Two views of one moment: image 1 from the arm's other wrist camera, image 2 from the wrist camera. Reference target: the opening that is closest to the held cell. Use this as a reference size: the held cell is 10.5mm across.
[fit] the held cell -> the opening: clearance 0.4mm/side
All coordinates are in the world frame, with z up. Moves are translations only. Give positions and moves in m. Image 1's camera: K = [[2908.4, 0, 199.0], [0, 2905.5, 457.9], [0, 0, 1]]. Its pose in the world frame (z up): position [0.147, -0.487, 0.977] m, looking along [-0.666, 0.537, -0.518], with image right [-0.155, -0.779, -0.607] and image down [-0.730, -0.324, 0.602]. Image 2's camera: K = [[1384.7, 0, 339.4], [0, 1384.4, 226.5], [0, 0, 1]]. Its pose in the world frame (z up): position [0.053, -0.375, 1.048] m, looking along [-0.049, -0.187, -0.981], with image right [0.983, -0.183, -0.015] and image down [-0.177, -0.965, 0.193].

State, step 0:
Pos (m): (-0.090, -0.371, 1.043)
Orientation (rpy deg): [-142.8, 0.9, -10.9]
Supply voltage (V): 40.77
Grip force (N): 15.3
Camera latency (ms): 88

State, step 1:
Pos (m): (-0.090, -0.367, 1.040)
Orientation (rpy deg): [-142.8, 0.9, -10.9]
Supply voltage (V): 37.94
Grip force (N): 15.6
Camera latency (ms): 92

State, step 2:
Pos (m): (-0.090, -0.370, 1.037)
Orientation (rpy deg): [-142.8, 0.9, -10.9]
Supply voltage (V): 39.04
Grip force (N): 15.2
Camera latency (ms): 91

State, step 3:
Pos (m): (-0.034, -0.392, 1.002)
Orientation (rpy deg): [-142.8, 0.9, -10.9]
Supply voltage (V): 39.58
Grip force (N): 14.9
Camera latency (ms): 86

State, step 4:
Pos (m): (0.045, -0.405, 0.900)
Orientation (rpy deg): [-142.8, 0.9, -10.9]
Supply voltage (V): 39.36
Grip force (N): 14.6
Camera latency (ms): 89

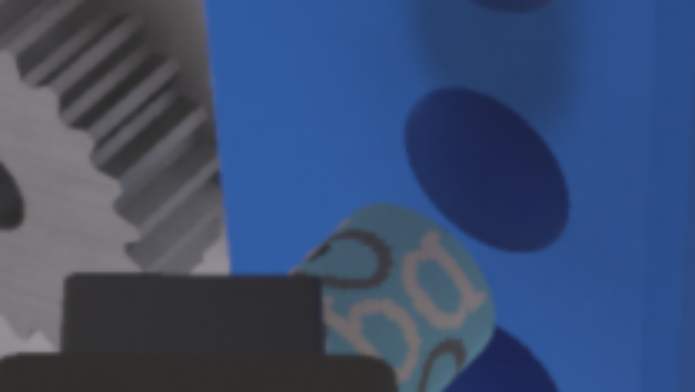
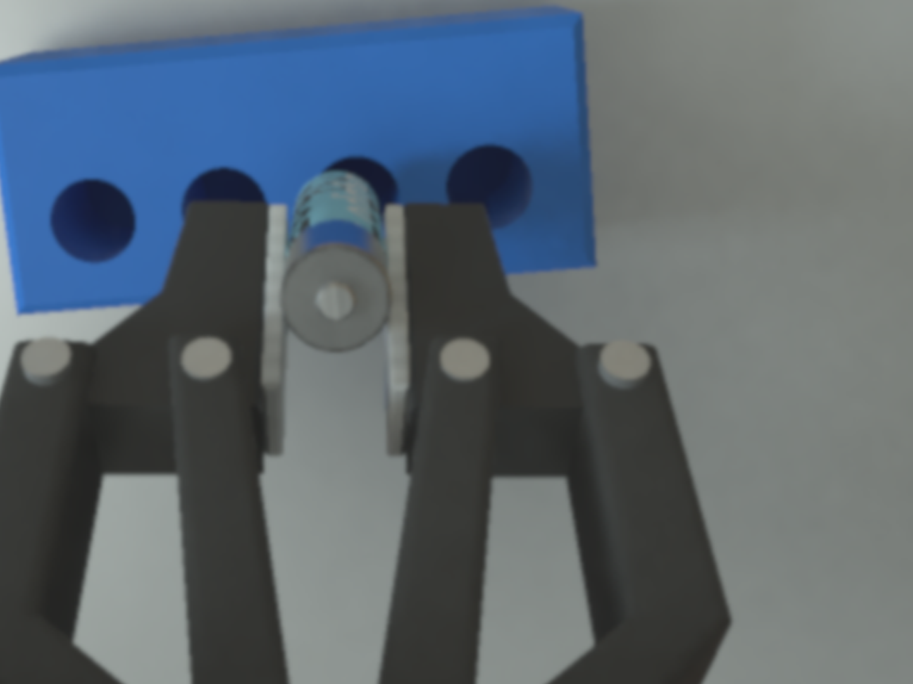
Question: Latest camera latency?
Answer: 89 ms
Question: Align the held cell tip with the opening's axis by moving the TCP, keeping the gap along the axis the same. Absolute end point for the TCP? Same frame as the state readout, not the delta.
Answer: (0.048, -0.405, 0.900)
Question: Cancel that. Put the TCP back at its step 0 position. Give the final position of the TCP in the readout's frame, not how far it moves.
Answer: (-0.090, -0.371, 1.043)
